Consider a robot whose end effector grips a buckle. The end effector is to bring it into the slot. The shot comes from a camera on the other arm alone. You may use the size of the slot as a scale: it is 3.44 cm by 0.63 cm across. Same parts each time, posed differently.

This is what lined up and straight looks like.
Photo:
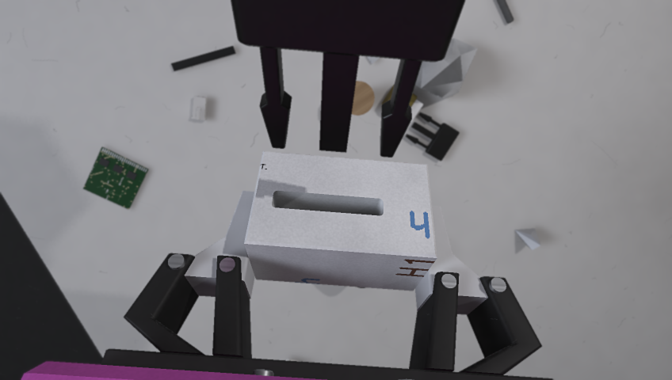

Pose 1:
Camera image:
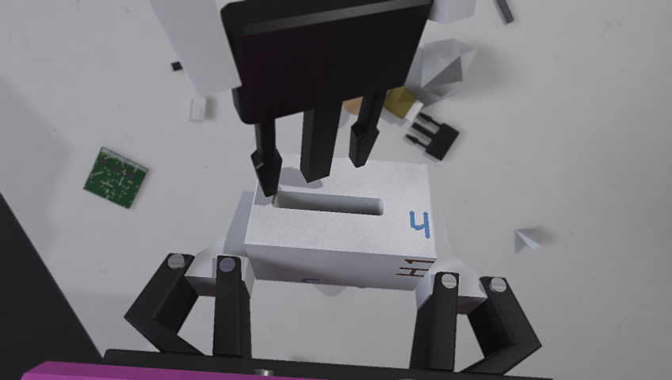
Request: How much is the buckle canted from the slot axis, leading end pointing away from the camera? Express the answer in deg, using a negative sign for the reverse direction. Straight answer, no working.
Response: 0

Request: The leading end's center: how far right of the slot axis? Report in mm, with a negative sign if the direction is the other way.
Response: -4
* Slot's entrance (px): (328, 203)
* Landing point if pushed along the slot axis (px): (313, 202)
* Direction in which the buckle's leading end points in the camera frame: [-0.12, 0.54, 0.83]

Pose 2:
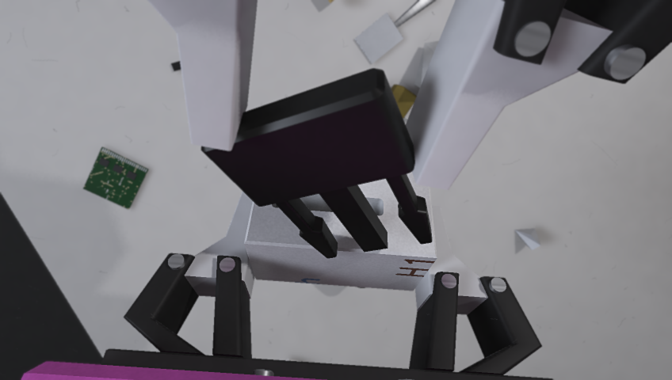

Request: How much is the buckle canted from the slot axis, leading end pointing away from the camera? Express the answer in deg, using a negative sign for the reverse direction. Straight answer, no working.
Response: 0

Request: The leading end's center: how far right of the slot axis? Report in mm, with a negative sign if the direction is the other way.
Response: 16
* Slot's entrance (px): (328, 203)
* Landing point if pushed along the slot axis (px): (372, 253)
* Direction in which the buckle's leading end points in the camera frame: [0.41, 0.58, 0.70]

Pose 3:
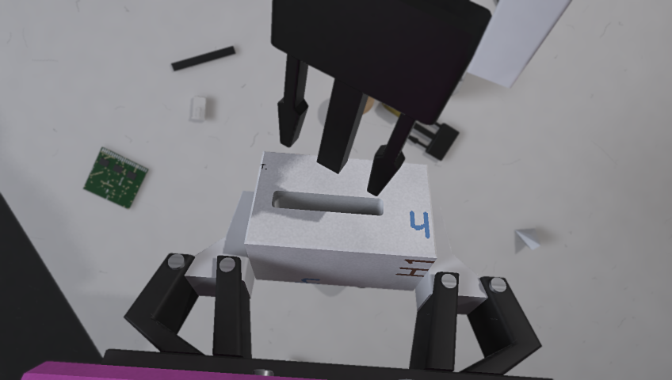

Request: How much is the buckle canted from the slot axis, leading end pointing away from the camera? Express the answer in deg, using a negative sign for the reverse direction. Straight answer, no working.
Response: -1
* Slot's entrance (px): (328, 203)
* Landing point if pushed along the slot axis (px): (328, 202)
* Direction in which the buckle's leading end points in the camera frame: [-0.17, 0.55, 0.82]

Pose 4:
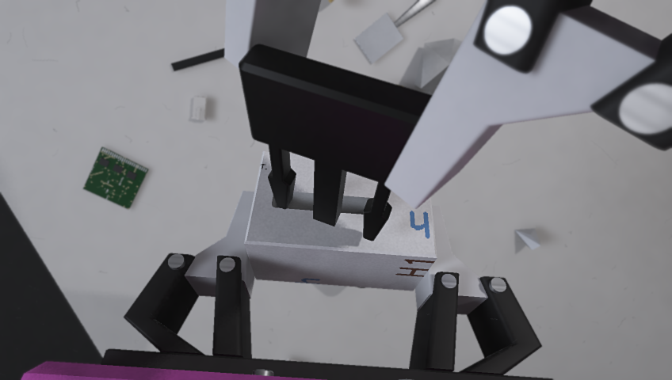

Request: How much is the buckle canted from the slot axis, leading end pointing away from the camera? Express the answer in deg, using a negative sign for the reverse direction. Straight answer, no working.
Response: 0

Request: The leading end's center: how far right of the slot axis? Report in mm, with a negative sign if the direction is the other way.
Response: 0
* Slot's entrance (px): (328, 203)
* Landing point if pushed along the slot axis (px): (326, 224)
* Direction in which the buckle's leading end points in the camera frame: [-0.06, 0.55, 0.83]

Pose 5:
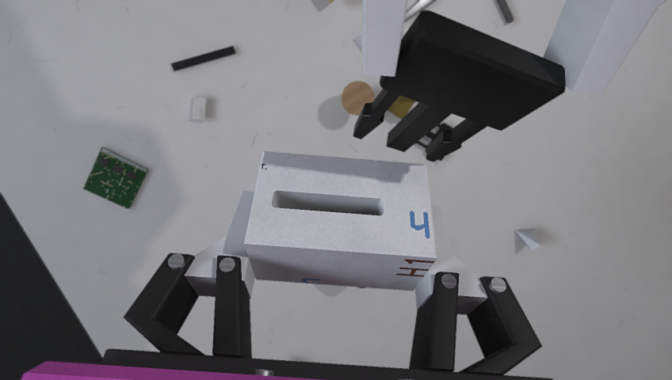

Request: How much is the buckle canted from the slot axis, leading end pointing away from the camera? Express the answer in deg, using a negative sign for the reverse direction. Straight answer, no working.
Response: 13

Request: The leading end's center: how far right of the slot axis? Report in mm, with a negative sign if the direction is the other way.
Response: 17
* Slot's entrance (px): (328, 203)
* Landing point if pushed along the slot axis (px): (392, 152)
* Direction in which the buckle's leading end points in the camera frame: [-0.30, 0.28, 0.91]

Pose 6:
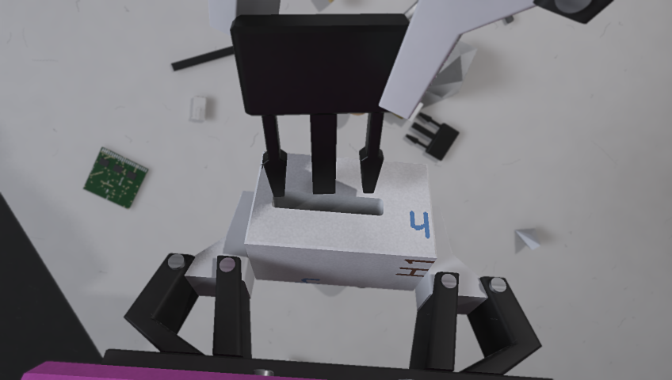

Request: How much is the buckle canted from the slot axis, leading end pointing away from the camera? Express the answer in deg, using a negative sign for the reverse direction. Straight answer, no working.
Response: -11

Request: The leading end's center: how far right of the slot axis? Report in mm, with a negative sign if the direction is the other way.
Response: -2
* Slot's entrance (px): (328, 203)
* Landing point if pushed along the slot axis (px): (323, 198)
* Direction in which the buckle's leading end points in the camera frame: [-0.02, 0.70, 0.71]

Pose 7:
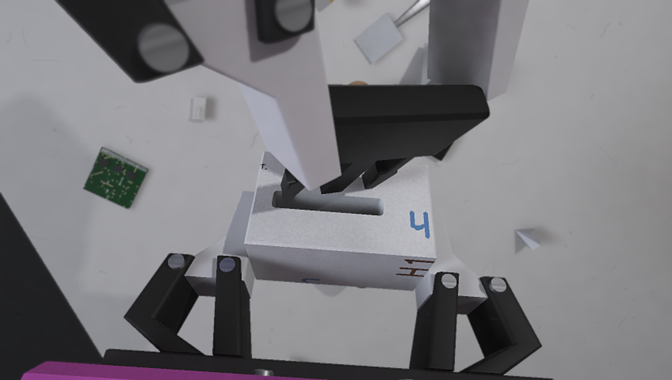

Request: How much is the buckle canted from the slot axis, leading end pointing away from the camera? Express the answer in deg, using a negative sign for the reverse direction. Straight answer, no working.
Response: 12
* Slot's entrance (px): (328, 203)
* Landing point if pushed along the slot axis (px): (328, 193)
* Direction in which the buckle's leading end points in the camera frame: [-0.34, 0.31, 0.89]
